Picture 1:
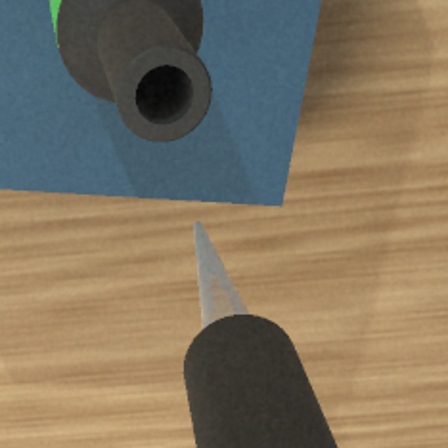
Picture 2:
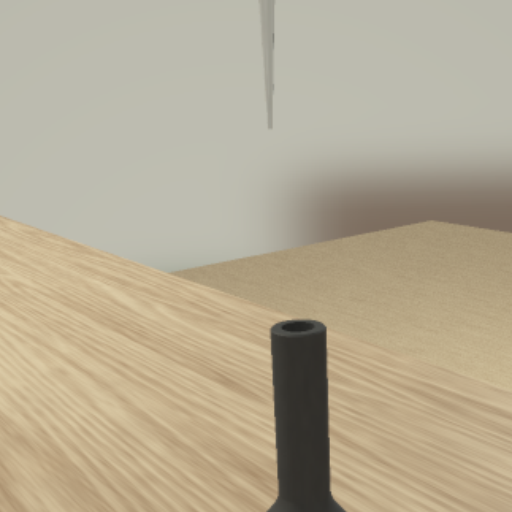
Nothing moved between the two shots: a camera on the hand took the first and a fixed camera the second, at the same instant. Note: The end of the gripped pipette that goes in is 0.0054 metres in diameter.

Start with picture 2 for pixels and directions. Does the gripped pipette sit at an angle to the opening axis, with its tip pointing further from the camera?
No

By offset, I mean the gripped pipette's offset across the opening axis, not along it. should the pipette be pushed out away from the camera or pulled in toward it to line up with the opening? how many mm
pushed out away from the camera, 1.4 mm

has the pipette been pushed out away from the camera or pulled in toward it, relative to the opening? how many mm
pulled in toward the camera, 1.4 mm

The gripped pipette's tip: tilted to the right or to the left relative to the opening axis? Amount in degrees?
Left, 1°

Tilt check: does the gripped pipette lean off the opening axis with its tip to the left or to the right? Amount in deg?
Left, 1°

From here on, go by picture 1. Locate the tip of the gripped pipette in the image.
(197, 225)

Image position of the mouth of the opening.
(164, 95)

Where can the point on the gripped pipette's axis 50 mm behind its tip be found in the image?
(242, 377)

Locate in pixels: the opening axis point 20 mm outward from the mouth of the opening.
(180, 126)

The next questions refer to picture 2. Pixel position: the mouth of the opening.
(298, 326)

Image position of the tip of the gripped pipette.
(270, 129)

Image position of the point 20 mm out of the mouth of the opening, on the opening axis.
(295, 250)

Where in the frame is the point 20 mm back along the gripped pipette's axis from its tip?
(267, 38)

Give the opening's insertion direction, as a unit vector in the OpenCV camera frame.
[0.06, 0.94, 0.35]

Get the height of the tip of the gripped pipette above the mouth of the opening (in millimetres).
49.4 mm

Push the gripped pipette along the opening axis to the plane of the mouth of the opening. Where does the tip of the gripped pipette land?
(279, 329)

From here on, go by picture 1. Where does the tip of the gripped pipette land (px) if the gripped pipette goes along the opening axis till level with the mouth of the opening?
(154, 127)

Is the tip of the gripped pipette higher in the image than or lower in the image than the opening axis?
Lower
